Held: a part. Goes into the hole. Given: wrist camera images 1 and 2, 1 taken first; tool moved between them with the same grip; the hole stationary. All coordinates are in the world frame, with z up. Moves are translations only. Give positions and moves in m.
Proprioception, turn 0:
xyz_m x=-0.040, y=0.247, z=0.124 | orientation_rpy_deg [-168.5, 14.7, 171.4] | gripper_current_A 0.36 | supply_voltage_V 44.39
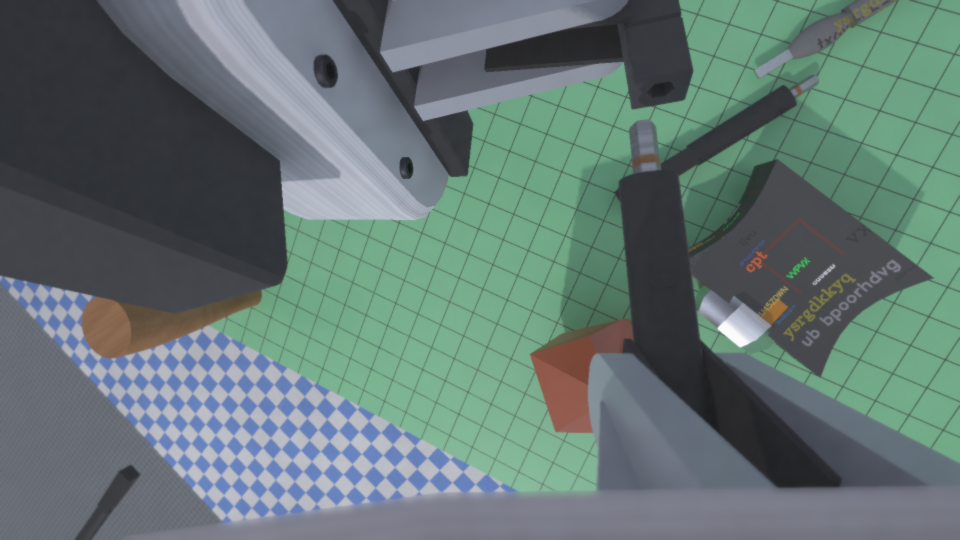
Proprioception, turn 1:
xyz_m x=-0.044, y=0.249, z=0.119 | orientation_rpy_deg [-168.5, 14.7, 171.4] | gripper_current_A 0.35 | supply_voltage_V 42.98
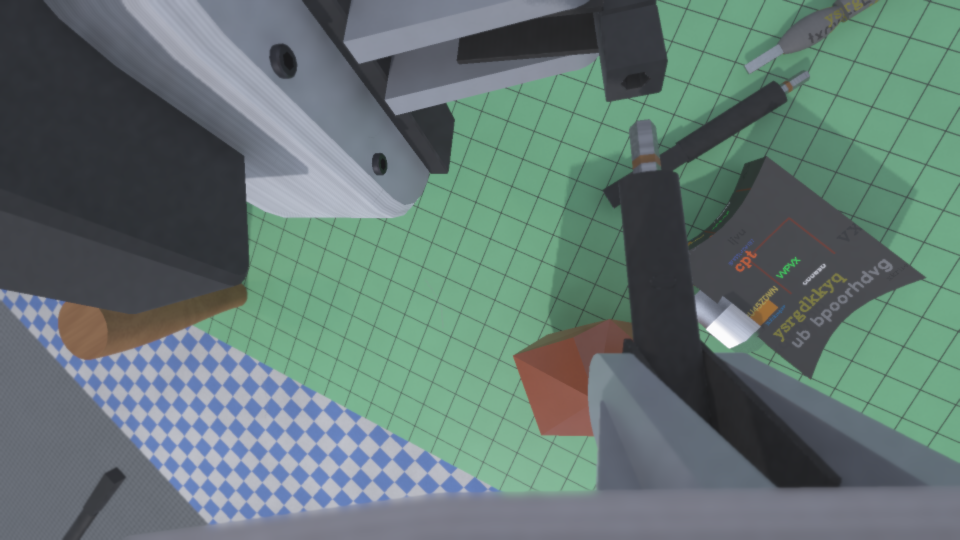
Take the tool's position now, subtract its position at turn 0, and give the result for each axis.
x=-0.004, y=0.002, z=-0.005
